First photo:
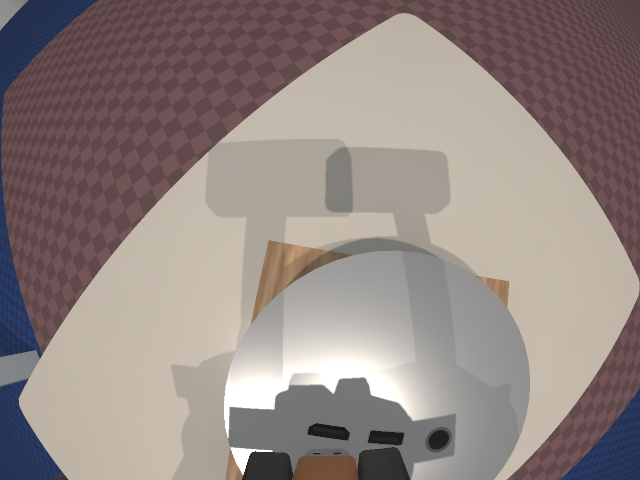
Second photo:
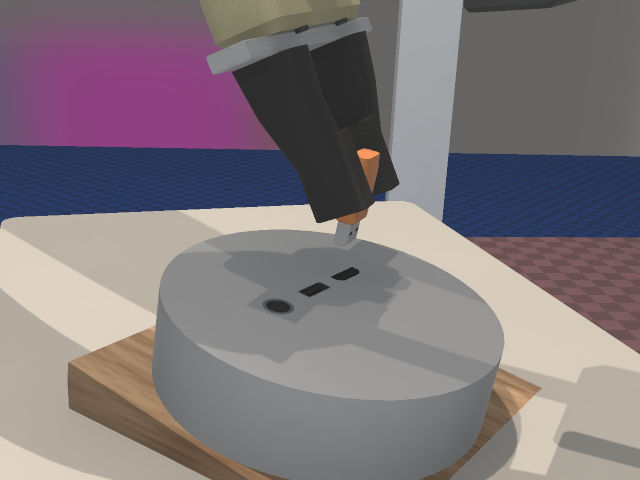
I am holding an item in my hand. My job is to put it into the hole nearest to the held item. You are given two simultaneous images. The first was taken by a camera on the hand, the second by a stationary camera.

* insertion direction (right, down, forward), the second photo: [-0.16, 0.91, 0.39]
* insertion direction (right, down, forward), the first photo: [0.01, 0.26, 0.97]
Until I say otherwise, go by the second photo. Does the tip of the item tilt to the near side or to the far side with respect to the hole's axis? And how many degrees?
near side, 1.8°
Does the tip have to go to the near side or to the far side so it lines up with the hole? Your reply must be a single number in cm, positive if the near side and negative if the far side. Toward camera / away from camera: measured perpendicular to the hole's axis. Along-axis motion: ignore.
0.18
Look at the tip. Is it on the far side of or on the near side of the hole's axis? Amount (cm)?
far side, 0.18 cm
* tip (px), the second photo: [345, 240]
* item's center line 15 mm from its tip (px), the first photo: [326, 475]
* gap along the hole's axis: 1.27 cm
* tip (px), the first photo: [327, 454]
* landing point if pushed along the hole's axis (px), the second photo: [339, 270]
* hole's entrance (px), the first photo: [329, 431]
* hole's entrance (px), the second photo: [346, 274]
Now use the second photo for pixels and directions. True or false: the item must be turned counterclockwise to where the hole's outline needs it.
False
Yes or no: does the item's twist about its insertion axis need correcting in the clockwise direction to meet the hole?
Yes
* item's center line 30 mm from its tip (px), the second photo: [363, 163]
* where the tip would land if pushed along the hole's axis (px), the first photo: [326, 439]
